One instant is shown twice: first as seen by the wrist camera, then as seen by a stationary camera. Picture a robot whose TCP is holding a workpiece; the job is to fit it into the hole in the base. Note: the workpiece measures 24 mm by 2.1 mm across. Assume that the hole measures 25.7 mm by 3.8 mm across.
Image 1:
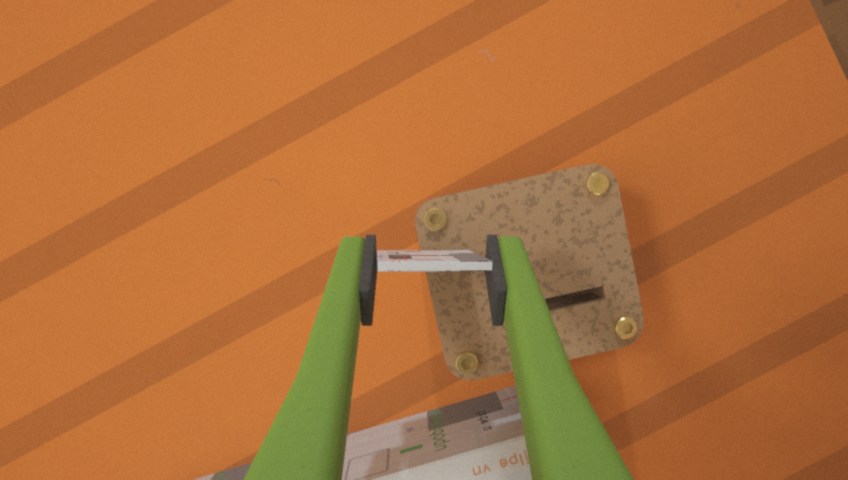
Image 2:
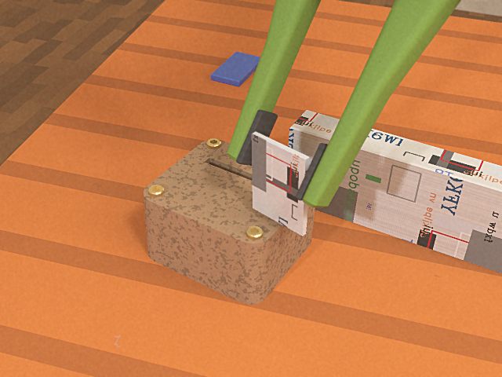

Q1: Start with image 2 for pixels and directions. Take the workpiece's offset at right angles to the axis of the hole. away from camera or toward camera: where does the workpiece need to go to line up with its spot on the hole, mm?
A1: away from camera, 34.2 mm
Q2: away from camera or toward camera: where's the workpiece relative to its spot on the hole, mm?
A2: toward camera, 34.2 mm
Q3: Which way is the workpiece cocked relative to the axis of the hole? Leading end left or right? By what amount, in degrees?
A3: Right, 3.0°
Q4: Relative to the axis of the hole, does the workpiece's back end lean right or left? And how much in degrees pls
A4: Left, 3.0°
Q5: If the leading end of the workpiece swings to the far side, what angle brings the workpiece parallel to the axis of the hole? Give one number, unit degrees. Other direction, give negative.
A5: 1.7
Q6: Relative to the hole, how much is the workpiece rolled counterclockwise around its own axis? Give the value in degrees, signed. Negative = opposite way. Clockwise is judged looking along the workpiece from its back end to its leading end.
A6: -12.4
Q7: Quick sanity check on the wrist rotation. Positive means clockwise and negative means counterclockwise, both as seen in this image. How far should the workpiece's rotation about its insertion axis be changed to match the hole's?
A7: -12.4°
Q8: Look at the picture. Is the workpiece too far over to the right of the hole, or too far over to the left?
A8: right
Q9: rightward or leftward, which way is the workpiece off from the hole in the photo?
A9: rightward
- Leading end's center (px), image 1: [422, 254]
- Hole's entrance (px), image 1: [557, 302]
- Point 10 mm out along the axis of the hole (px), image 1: [567, 309]
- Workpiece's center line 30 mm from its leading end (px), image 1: [434, 265]
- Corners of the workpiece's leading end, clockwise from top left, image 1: [376, 250], [468, 250], [468, 258], [376, 258]
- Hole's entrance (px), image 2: [233, 170]
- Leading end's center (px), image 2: [278, 220]
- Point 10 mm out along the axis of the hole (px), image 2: [233, 149]
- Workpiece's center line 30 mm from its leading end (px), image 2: [279, 149]
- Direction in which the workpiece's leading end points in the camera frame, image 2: [0.01, 0.82, 0.58]
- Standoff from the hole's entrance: 3.1 mm
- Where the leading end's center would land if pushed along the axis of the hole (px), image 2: [278, 227]
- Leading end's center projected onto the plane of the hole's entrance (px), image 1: [422, 253]
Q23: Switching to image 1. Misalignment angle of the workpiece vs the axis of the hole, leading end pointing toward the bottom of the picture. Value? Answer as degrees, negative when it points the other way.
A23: 0.7
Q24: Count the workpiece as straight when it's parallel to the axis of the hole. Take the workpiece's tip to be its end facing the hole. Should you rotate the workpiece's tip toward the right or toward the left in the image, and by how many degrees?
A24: Toward the right, 3.3°
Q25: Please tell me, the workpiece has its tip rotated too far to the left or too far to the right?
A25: Too far to the left.
